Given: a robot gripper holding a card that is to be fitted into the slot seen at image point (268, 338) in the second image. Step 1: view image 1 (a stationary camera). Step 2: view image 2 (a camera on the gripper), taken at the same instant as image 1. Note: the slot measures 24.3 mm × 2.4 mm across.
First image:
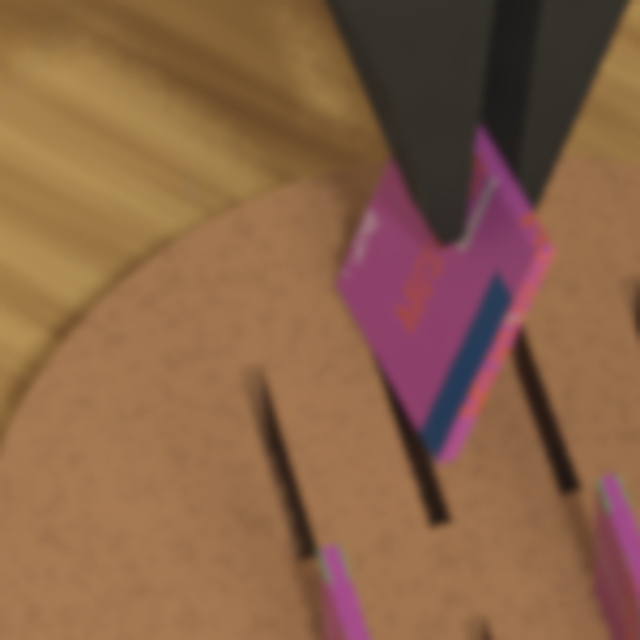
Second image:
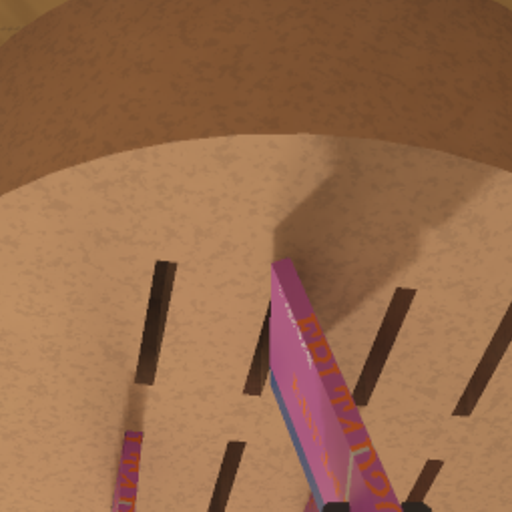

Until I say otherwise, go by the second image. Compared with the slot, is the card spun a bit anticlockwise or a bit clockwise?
anticlockwise
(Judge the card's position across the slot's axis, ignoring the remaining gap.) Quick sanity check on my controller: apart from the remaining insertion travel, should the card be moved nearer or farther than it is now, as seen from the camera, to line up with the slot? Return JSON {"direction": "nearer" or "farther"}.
{"direction": "farther"}
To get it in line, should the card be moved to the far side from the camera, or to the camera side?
To the far side from the camera, 6 mm.
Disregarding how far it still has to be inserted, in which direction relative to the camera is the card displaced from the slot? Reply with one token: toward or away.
toward
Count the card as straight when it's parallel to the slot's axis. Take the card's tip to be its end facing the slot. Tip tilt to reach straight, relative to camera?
2.3° away from the camera.
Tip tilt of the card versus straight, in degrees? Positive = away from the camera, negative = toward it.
-2.3°
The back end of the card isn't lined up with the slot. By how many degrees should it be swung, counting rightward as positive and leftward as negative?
-19.6°
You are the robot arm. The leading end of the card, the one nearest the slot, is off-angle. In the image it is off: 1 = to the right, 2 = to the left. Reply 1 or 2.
2
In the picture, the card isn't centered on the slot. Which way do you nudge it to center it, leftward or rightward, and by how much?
Leftward, 1 mm
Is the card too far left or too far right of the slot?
right
